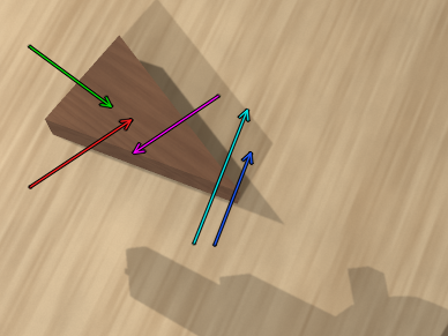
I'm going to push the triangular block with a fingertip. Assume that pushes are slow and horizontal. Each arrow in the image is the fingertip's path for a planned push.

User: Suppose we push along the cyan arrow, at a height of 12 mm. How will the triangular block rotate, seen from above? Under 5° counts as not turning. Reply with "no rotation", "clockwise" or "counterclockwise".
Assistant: counterclockwise
